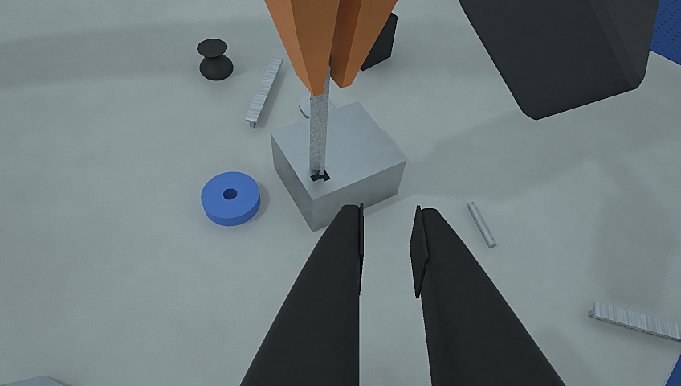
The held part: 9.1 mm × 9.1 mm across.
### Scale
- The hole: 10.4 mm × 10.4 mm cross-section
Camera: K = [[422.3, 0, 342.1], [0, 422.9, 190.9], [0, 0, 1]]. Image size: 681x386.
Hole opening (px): (319, 175)
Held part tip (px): (317, 169)
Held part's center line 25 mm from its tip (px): (318, 140)
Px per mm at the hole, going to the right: 1.7
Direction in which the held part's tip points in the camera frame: [-0.07, 0.62, 0.78]
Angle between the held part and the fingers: 0.0 degrees

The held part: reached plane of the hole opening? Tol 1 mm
Yes
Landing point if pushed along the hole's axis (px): (317, 170)
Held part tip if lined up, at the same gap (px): (319, 175)

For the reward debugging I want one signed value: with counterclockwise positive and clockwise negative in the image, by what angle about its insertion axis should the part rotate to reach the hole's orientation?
31.3°

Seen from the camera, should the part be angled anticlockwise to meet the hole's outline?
Yes

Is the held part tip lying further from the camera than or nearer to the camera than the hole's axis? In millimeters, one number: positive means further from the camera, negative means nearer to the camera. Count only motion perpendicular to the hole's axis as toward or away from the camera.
+4.4

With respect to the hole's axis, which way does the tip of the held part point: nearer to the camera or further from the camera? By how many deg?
2.9 degrees nearer
